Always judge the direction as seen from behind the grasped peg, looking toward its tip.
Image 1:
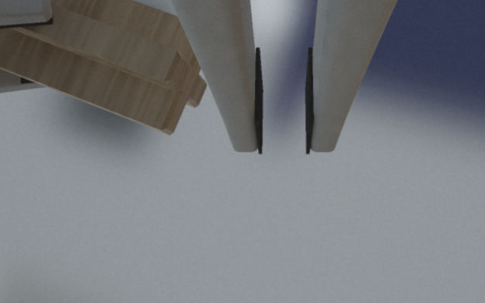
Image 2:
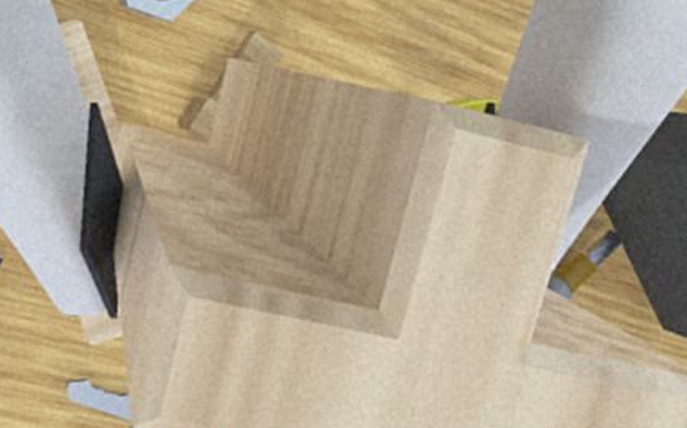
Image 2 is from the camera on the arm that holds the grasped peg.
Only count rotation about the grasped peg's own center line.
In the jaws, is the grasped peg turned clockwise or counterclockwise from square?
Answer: Clockwise

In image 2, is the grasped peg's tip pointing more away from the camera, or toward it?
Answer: Away
